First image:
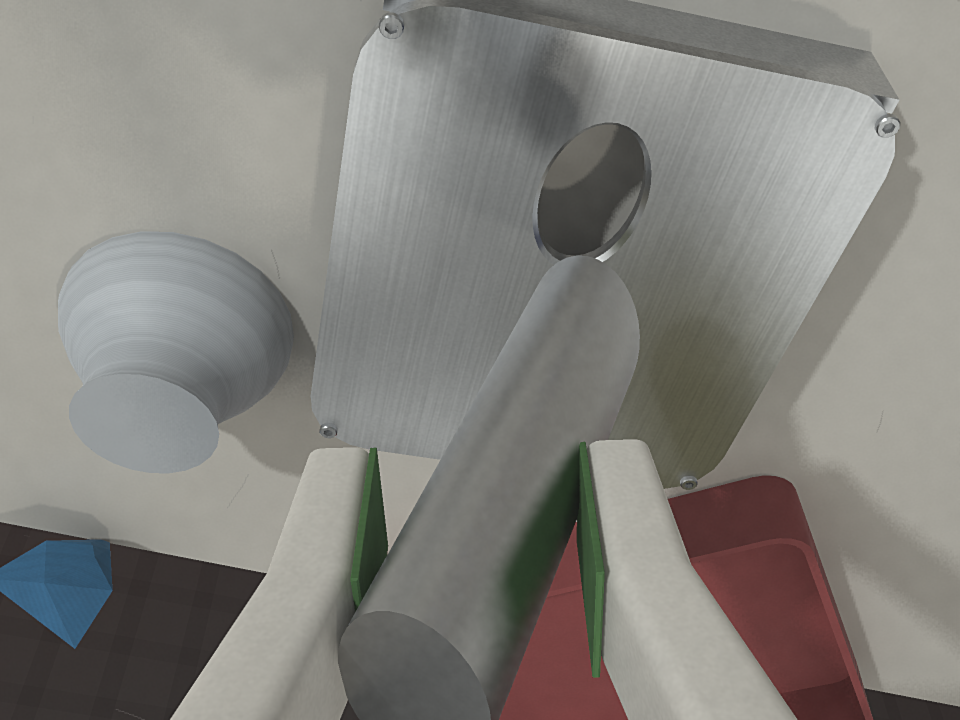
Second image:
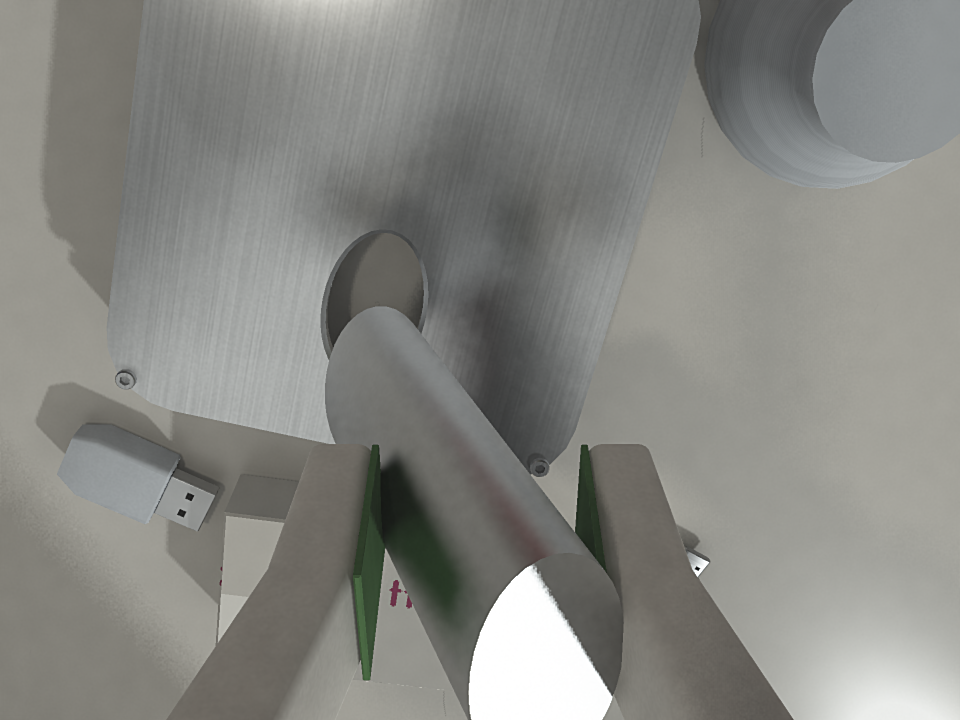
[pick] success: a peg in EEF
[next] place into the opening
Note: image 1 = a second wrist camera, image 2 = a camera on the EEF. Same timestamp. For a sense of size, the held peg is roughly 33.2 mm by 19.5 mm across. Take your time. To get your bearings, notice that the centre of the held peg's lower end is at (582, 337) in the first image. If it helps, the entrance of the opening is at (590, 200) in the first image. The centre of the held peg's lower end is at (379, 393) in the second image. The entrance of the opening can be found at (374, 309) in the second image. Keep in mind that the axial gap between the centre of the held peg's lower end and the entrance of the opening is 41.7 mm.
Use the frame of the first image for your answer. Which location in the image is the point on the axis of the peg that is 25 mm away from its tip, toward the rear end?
(537, 434)

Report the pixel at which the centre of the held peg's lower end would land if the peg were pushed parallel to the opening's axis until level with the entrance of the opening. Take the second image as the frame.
(394, 314)

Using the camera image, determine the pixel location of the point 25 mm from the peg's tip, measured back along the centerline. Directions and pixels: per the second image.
(422, 464)

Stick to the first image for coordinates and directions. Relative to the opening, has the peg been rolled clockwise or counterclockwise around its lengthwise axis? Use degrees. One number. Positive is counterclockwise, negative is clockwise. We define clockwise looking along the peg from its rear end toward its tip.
14

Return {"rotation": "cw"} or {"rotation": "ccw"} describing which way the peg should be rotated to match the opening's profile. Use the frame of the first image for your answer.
{"rotation": "cw"}

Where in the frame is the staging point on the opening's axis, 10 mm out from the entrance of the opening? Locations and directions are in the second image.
(370, 325)

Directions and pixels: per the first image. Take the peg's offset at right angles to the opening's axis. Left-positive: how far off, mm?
4 mm

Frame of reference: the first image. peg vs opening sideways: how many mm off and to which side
4 mm, left

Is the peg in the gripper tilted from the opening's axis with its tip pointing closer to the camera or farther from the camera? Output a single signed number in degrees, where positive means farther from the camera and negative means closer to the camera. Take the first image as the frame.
7

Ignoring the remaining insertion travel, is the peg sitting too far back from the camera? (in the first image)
No.

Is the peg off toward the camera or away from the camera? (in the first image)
toward the camera

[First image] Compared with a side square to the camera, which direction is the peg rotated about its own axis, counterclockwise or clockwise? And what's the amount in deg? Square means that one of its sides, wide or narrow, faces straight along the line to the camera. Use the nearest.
17° counterclockwise

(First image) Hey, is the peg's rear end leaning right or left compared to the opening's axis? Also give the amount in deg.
19° left

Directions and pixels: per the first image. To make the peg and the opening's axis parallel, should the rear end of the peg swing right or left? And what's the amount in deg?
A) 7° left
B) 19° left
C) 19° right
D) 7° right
C

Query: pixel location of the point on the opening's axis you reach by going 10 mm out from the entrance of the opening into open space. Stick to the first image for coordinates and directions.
(594, 230)

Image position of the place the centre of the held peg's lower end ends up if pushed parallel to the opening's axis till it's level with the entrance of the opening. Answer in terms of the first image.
(569, 197)
